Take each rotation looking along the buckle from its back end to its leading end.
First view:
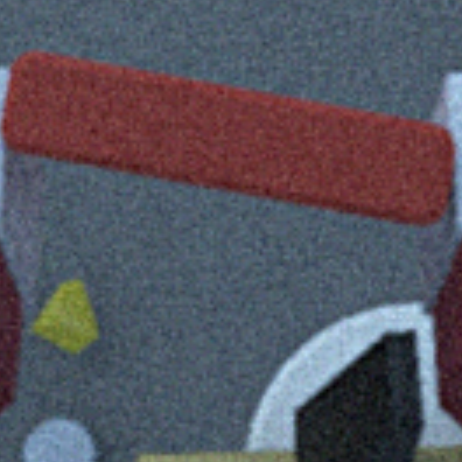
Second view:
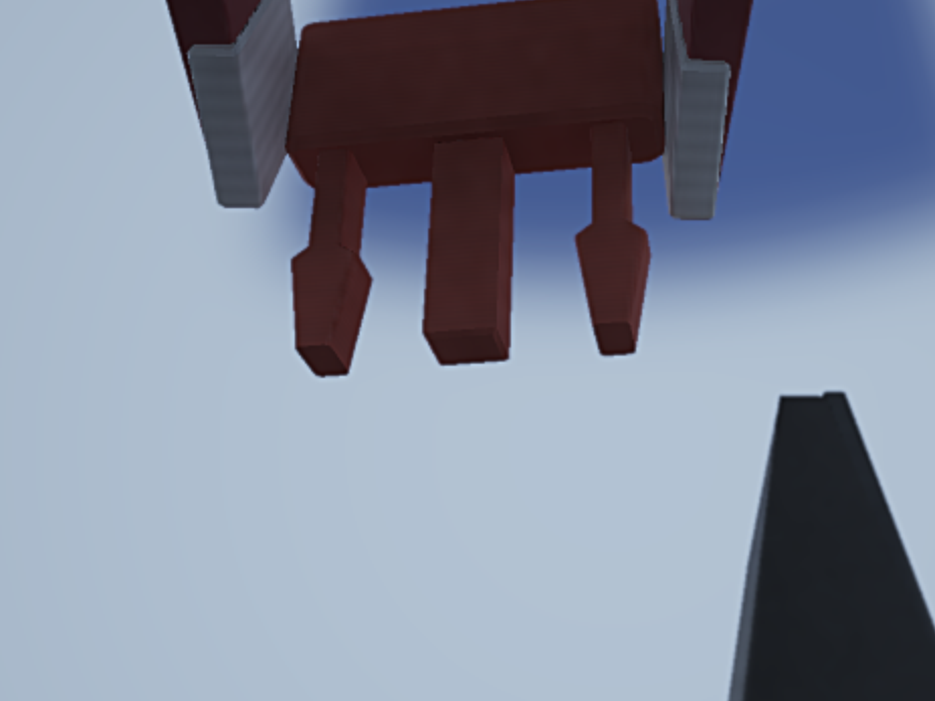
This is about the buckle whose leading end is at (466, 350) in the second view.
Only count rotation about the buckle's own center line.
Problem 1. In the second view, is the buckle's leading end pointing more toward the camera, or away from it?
toward

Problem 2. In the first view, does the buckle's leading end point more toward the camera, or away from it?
away

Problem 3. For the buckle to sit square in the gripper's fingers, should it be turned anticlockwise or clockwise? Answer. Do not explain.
anticlockwise
